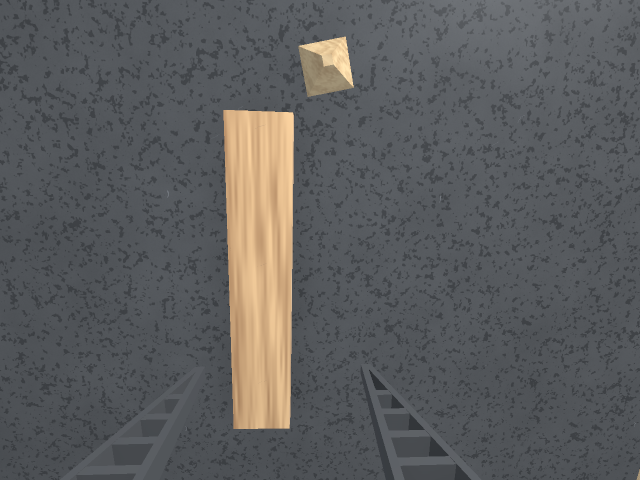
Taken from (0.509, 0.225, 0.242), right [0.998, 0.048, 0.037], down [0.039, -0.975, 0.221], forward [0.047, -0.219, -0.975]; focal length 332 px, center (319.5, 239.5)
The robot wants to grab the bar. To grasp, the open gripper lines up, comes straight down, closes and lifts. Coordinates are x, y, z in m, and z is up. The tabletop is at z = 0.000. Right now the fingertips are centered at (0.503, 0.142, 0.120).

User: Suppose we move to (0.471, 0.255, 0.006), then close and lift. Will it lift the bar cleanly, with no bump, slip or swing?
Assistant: Yes

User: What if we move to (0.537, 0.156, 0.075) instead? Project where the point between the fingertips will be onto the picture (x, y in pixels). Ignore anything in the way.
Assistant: (352, 299)

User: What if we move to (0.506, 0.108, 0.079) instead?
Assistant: (293, 379)

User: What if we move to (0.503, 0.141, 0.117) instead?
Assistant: (284, 369)

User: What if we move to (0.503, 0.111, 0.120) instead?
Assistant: (281, 434)

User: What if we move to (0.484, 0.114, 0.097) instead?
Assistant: (248, 391)

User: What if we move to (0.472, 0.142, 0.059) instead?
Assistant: (237, 306)

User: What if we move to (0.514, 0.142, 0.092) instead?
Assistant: (310, 336)
